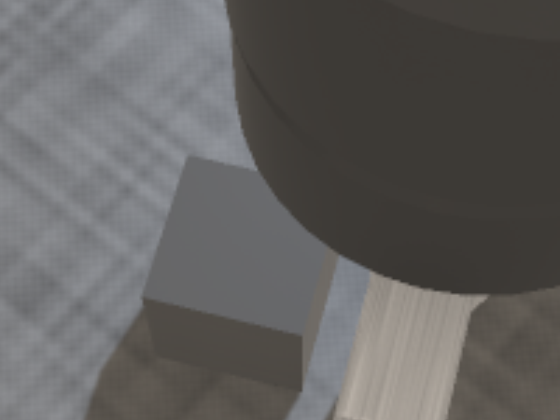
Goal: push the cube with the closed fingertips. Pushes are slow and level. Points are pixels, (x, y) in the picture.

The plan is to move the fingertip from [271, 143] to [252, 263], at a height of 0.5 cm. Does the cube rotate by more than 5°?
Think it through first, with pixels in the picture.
In the picture, it goes mostly down.
The center of mass is at [246, 276]. Projected to the push's height, it's at [247, 297].
The push's line passes through the center of mass.
Pushing down, through the center of mass, slides it with almost no turn.
Answer: No.
